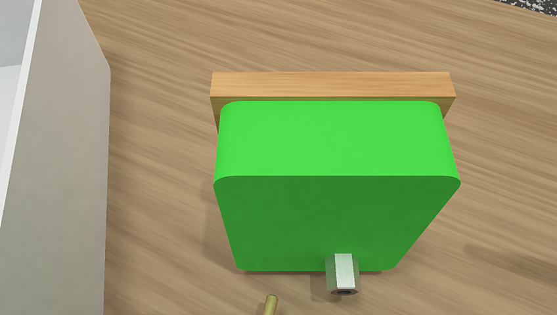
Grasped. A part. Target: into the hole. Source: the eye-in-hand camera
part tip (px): (272, 296)
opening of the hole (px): (344, 292)
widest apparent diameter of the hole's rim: 15 px
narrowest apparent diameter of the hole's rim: 4 px
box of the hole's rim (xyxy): [336, 290, 351, 294]
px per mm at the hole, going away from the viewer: 0.8
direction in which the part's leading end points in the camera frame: [0.24, -0.72, 0.65]
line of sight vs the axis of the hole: 76 deg
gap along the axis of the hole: 0.5 mm
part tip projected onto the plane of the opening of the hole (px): (273, 294)
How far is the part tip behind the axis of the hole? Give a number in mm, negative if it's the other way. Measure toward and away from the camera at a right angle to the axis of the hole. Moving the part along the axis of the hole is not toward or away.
1.4
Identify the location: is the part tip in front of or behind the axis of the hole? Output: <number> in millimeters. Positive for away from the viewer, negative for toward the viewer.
1.4
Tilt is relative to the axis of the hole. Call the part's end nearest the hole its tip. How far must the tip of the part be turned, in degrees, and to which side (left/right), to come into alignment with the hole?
13 degrees, left
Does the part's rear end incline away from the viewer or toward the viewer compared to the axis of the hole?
toward
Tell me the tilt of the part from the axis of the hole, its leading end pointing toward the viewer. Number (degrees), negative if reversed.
-10
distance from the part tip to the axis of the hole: 23.2 mm
